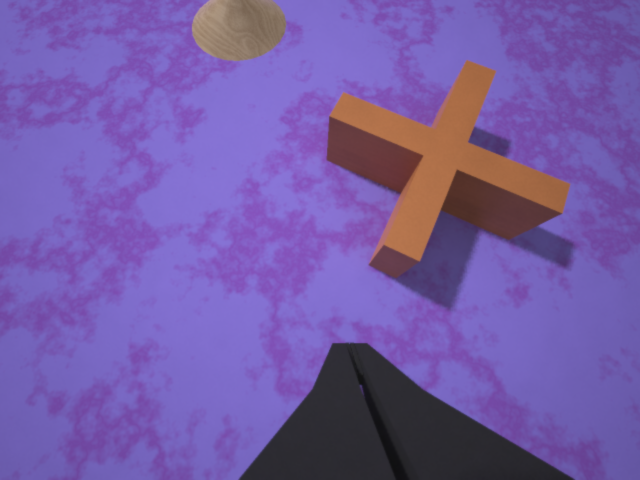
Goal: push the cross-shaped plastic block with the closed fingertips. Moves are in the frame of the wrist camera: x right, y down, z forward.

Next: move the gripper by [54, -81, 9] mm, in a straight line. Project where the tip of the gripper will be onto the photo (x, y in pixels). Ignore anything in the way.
[466, 160]

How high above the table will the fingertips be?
22 mm

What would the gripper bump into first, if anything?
The cross-shaped plastic block

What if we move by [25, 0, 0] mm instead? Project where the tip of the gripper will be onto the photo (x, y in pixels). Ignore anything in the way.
[410, 346]

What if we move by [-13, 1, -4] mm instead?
[318, 353]

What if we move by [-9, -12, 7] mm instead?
[327, 313]

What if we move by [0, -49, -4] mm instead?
[350, 229]
